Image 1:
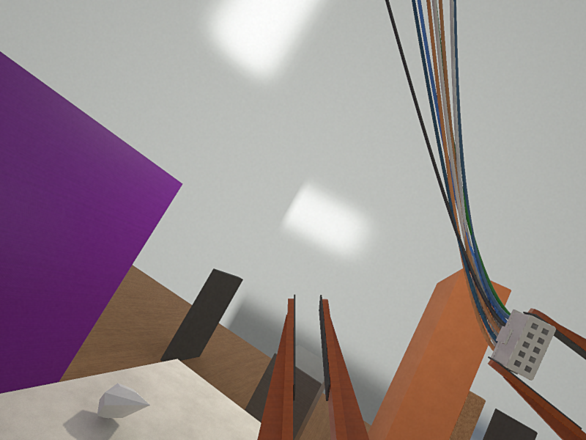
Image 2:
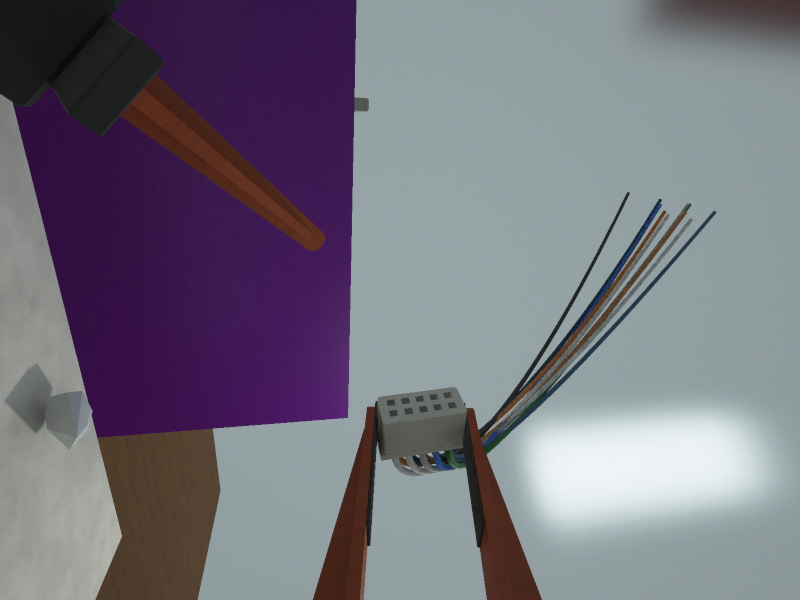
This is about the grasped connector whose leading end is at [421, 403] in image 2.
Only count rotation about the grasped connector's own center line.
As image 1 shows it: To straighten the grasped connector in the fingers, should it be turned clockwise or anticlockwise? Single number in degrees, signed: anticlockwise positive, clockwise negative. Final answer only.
-12

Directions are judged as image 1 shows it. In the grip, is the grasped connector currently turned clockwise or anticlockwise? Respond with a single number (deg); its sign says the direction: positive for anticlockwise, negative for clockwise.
12

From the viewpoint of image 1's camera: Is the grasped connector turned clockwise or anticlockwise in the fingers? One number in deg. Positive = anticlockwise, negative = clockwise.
12

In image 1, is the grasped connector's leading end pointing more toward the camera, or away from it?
toward
